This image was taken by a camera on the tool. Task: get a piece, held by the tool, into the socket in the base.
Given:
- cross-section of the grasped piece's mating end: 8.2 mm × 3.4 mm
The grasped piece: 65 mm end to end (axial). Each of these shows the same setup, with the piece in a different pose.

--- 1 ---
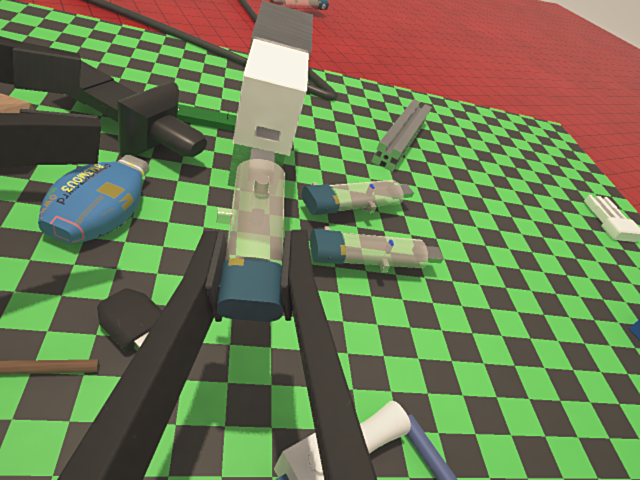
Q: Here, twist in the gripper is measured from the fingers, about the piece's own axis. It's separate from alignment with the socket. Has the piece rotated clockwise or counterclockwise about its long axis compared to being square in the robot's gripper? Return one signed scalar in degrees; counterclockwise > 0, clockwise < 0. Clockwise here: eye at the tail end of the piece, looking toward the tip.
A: -13
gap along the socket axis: 0.0215 m

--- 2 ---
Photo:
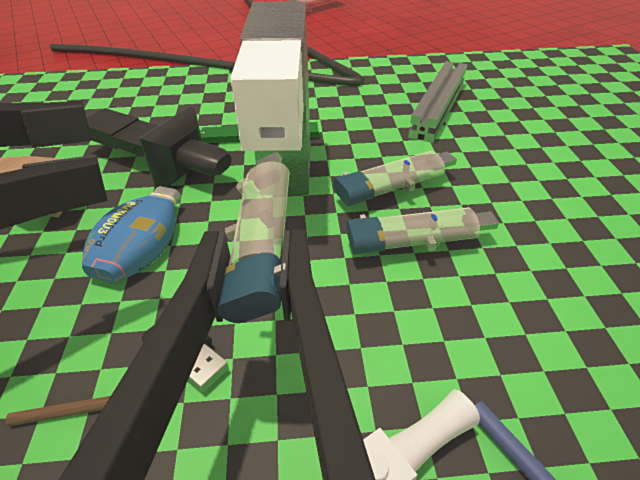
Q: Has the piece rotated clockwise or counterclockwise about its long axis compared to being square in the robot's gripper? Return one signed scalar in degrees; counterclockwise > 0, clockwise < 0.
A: 28
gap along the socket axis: 0.0154 m

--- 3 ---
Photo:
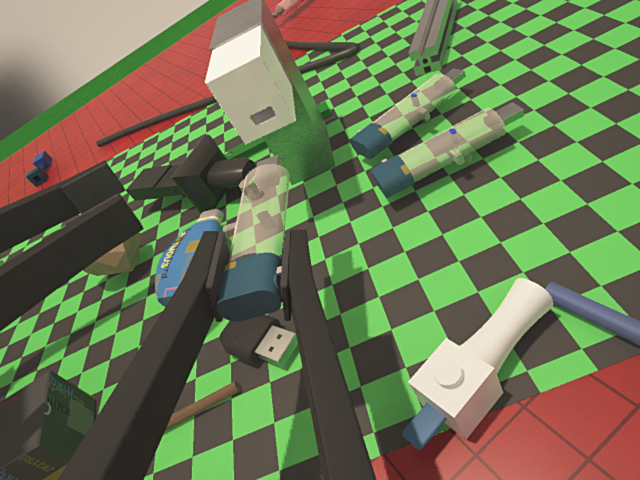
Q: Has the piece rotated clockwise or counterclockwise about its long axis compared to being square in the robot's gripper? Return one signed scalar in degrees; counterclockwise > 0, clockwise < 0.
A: 21
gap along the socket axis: 0.0267 m

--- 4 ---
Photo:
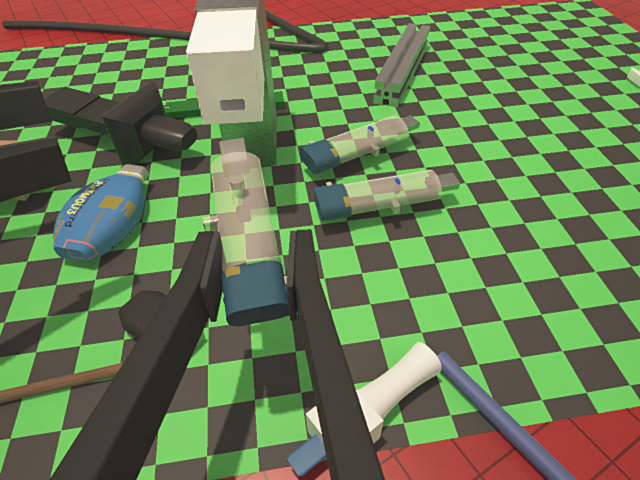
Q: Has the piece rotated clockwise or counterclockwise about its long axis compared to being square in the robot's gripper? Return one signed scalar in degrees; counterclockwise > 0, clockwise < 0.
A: -1
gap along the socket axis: 0.0262 m

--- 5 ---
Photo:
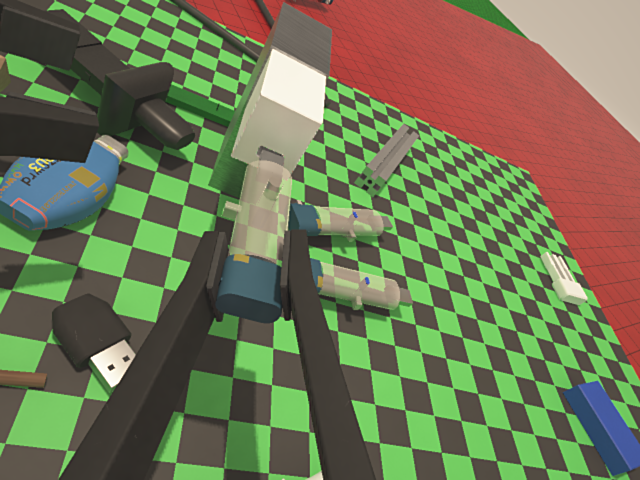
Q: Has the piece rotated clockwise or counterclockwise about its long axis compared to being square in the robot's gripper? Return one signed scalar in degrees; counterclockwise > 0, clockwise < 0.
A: -25
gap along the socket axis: 0.0066 m

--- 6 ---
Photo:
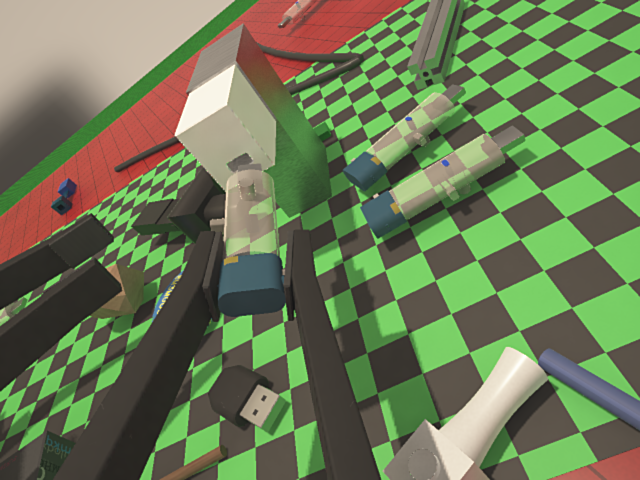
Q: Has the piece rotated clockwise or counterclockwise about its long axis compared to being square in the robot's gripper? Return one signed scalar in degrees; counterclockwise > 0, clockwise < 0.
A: 0
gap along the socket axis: 0.0075 m
